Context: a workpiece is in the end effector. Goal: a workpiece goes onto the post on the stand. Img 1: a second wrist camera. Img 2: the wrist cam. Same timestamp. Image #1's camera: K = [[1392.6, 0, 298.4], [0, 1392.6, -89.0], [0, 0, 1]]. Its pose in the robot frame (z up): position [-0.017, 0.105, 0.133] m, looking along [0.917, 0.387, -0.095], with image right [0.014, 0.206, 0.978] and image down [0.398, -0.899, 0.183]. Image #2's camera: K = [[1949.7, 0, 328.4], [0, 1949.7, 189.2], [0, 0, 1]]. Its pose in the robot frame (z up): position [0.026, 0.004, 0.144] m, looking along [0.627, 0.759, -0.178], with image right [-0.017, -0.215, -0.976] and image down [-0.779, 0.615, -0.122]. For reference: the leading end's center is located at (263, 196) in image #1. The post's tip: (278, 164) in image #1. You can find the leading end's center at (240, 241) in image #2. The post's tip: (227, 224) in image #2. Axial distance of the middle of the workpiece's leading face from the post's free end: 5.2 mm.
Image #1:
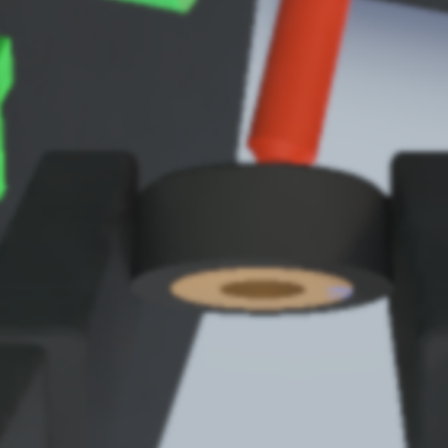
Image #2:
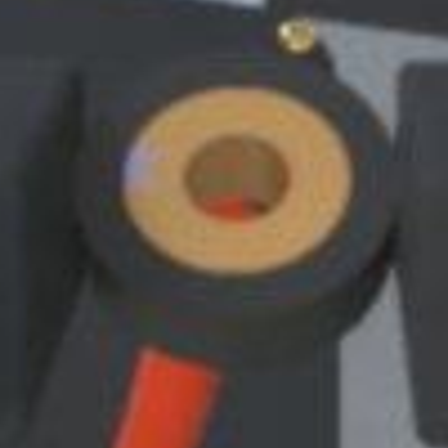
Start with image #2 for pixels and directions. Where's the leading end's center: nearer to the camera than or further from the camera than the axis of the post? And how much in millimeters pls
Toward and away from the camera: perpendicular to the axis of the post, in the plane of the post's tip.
4.9 mm nearer
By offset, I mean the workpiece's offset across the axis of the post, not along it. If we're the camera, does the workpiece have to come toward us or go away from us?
away from us
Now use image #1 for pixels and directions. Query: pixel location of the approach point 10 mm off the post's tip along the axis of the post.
(257, 255)
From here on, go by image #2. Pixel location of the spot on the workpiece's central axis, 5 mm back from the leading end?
(238, 208)
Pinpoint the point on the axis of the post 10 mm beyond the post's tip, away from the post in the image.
(247, 159)
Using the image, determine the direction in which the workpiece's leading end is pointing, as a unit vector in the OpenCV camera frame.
[-0.01, 0.57, 0.82]
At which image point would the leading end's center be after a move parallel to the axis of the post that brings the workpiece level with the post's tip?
(229, 274)
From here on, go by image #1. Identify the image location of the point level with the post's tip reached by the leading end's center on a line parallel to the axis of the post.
(274, 148)
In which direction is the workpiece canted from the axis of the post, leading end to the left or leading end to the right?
Left
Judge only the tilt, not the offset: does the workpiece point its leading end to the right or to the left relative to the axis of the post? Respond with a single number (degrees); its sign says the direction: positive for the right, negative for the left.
-12
